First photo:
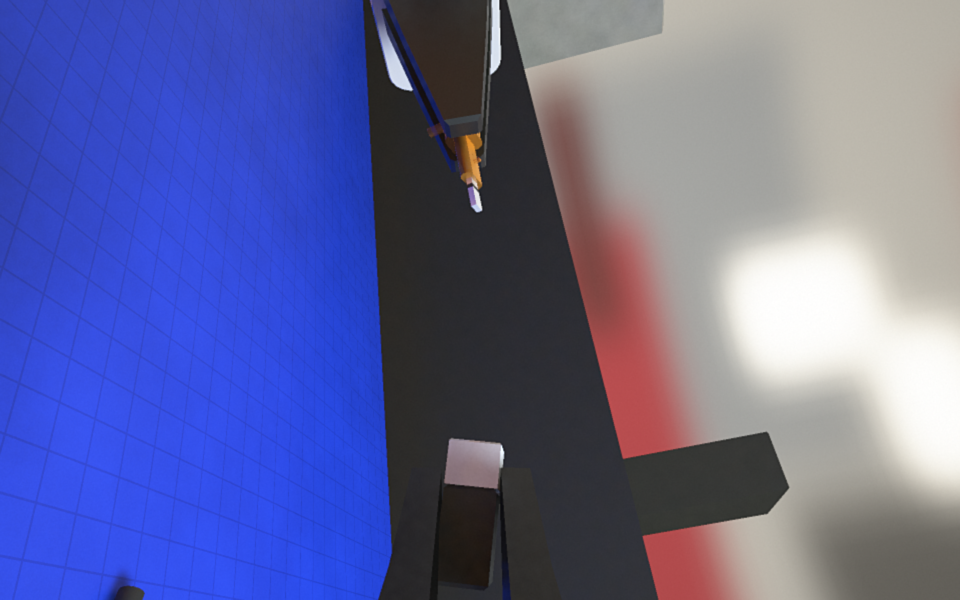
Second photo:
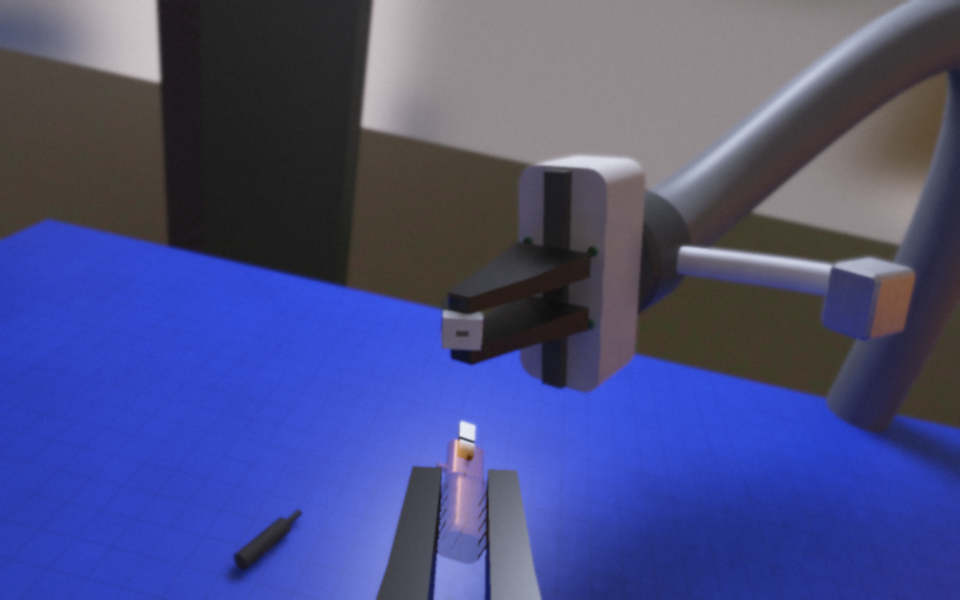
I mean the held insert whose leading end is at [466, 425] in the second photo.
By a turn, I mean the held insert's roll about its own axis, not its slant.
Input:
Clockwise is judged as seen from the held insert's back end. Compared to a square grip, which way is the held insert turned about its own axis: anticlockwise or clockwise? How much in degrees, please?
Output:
Clockwise, 20 degrees
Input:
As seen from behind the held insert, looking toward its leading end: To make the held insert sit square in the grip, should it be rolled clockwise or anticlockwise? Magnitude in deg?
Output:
Anticlockwise, 20 degrees
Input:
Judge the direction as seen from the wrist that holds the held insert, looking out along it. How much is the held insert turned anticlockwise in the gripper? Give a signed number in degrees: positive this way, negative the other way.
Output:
-20
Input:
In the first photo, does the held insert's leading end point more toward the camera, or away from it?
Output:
Toward
